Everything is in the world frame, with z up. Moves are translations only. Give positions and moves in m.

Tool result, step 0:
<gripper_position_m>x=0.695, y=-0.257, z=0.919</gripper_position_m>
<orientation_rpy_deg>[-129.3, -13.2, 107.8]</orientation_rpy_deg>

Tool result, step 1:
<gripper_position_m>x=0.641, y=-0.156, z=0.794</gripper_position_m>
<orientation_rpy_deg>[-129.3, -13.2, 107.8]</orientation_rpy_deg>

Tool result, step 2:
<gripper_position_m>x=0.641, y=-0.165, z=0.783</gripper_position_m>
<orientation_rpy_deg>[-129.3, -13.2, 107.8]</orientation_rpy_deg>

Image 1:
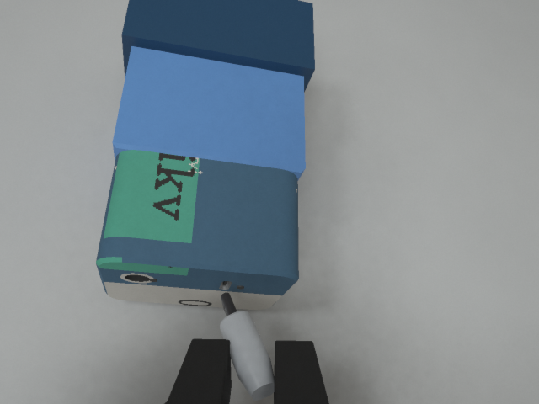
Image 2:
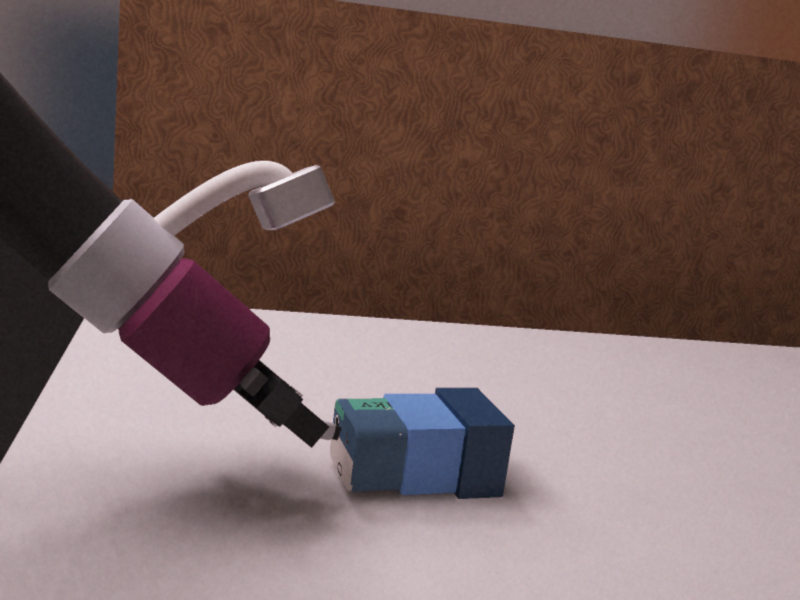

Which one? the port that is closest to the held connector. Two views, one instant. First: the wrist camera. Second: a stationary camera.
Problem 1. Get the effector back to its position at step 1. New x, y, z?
x=0.641, y=-0.156, z=0.794
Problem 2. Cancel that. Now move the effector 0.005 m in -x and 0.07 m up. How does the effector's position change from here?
x=-0.005, y=0.000, z=0.070
